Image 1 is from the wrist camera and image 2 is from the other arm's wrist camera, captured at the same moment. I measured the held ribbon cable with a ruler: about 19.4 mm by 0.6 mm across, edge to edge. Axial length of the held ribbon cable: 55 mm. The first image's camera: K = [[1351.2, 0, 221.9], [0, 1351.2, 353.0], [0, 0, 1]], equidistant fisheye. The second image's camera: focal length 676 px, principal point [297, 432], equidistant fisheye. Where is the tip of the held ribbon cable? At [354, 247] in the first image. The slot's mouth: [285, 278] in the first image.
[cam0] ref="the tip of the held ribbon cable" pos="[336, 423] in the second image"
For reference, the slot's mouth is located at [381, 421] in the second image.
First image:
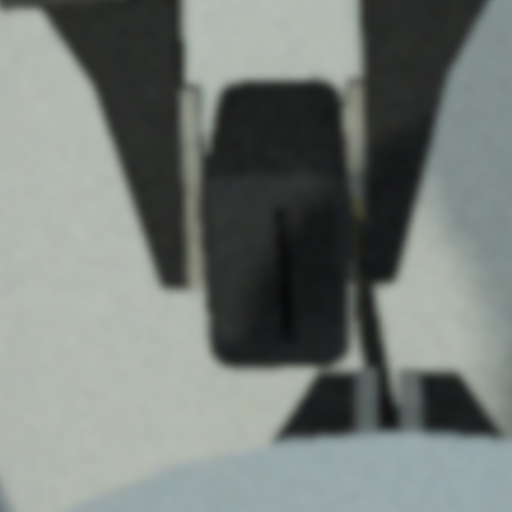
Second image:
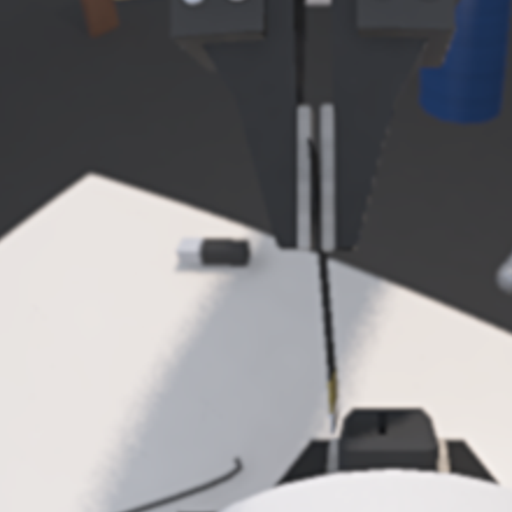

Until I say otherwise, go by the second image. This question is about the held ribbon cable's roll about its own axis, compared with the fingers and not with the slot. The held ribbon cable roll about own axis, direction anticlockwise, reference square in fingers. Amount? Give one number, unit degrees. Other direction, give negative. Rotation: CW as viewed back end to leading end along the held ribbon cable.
0
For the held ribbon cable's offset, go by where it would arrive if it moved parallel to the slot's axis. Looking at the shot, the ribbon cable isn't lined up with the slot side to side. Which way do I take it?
Right
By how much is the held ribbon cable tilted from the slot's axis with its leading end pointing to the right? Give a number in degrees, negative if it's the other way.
3
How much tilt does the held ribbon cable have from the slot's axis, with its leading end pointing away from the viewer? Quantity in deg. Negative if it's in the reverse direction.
-2
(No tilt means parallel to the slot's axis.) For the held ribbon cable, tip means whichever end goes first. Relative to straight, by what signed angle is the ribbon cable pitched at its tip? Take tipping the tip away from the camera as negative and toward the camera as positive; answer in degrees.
+2°
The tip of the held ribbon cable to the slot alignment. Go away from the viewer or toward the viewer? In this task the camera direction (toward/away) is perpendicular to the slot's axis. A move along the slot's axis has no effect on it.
Away
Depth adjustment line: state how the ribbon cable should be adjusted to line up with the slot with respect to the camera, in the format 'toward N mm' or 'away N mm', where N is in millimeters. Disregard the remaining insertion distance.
away 4.5 mm
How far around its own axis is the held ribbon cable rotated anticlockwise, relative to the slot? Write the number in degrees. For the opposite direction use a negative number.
0
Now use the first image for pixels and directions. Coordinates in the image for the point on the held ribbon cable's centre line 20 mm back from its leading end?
[368, 328]
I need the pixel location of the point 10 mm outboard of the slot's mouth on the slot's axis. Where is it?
[284, 315]
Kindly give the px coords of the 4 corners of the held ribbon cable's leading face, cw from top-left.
[350, 182], [355, 182], [357, 309], [353, 310]
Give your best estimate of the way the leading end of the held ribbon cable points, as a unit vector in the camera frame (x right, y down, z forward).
[0.00, -0.54, 0.84]
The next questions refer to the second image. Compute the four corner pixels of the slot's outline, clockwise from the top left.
[378, 410], [385, 410], [386, 435], [377, 435]
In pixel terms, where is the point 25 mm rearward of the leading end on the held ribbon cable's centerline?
[326, 298]
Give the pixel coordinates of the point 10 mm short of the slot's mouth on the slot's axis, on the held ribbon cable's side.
[381, 374]
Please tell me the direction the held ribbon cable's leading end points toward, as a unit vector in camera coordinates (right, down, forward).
[0.09, 0.97, 0.23]
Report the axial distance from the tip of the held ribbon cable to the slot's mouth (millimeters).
1.0 mm
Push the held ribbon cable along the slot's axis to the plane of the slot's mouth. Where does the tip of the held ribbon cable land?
[336, 427]
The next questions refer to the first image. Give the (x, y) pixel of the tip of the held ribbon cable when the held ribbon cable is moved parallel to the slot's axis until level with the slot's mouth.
[354, 244]
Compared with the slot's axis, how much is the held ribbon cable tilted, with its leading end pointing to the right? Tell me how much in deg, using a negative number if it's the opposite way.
-3
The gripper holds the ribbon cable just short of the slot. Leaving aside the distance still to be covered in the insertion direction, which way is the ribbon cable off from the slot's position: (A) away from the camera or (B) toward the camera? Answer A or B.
B
